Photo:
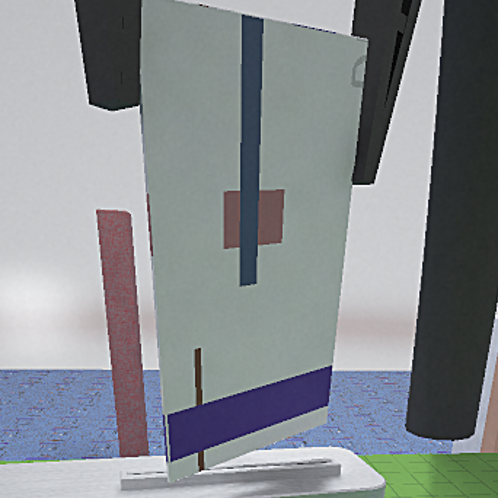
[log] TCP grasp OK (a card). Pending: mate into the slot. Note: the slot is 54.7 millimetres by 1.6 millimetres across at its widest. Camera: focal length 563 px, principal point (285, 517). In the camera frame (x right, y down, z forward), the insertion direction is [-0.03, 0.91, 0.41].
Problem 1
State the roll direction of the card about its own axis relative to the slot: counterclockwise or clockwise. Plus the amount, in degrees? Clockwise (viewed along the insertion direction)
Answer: 28.5° counterclockwise

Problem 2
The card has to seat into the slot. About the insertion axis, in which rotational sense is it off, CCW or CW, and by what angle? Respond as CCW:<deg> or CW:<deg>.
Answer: CCW:28.5

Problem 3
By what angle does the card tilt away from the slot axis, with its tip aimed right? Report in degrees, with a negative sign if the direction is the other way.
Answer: -1.0

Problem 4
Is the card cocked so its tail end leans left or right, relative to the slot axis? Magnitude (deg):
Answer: 1.0° right

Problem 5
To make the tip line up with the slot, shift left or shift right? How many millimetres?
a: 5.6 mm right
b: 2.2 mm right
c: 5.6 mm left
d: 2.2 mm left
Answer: c

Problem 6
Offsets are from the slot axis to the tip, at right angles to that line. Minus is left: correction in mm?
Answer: -5.6 mm

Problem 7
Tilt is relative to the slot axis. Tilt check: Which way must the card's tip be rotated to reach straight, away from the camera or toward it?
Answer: The tip must be rotated 11.0° toward the camera.

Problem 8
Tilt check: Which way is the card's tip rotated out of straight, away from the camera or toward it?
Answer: The tip is rotated 11.0° away from the camera.
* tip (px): (255, 449)
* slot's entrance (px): (234, 466)
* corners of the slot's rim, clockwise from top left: (131, 472), (327, 460), (329, 462), (131, 474)
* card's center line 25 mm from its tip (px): (258, 357)
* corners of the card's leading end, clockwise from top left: (172, 480), (320, 423), (323, 424), (174, 482)
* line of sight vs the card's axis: 61.5°
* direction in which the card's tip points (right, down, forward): [-0.06, 0.82, 0.58]
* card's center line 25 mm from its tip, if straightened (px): (255, 352)
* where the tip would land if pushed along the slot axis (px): (255, 467)
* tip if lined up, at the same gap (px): (234, 449)
